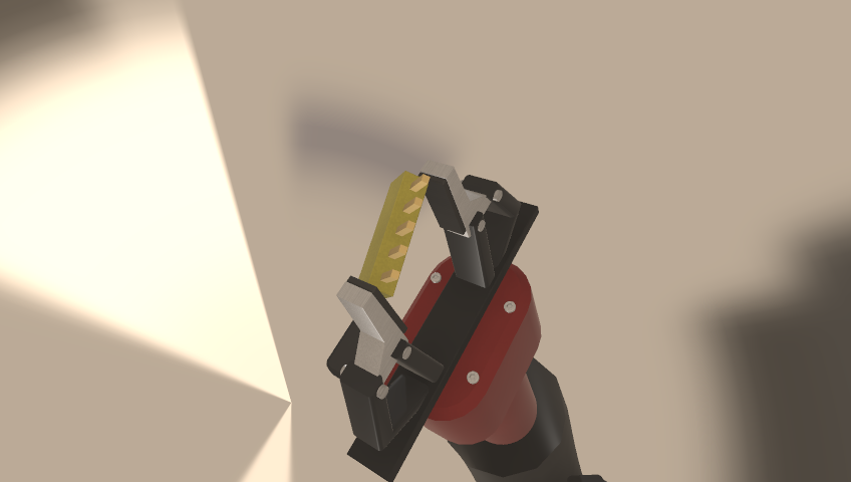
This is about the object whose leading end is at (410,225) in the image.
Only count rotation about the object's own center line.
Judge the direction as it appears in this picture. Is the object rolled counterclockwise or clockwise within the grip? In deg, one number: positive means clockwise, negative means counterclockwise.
-15

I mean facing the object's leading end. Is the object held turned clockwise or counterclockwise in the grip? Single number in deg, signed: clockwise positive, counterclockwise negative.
-15

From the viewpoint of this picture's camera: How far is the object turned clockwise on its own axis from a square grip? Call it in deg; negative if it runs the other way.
-15

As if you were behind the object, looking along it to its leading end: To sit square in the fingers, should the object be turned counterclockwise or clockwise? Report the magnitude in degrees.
counterclockwise, 15 deg
